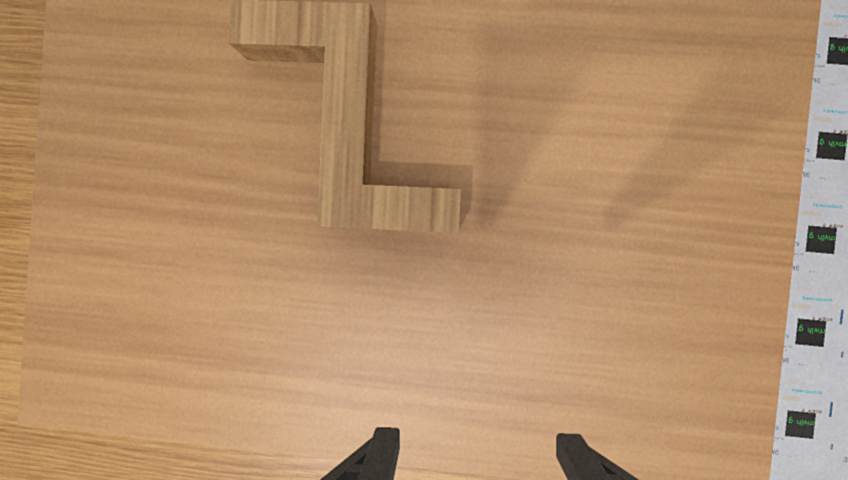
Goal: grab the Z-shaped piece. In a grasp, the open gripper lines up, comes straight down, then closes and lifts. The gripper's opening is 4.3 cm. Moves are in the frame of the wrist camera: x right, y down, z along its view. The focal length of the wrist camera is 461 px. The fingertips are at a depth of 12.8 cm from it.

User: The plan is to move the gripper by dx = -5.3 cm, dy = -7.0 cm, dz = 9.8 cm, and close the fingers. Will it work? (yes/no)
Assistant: no

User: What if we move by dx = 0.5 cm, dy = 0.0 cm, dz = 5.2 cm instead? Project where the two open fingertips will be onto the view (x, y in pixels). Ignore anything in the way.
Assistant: [420, 382] and [531, 385]

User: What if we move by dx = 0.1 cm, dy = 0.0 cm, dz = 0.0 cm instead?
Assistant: [402, 439] and [557, 444]
